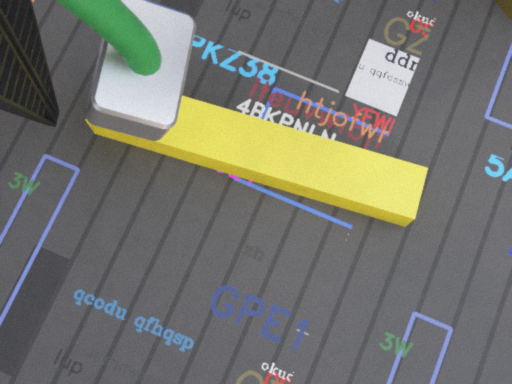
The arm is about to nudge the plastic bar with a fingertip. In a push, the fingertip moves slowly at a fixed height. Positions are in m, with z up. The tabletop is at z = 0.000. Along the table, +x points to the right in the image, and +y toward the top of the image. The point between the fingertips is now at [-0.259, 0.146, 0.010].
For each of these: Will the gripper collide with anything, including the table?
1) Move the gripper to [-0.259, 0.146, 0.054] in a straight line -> No
